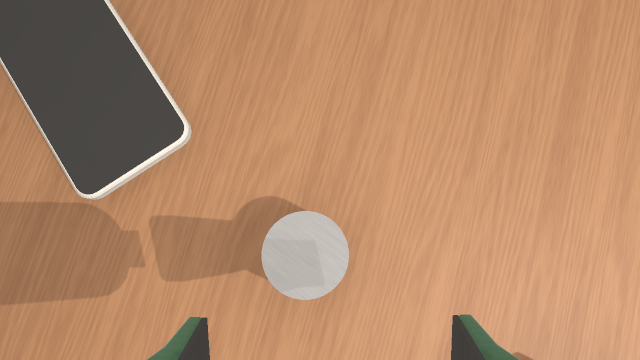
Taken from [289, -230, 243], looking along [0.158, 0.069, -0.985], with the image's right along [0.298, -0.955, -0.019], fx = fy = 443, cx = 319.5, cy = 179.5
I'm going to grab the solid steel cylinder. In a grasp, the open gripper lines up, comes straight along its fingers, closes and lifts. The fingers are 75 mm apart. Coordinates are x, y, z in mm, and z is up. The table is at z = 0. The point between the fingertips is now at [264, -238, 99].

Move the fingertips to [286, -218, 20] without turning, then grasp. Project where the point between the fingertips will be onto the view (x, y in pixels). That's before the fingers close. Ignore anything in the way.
[304, 255]

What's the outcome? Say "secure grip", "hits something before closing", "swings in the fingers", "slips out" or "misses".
secure grip

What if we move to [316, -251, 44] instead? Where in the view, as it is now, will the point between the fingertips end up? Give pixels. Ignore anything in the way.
[392, 213]
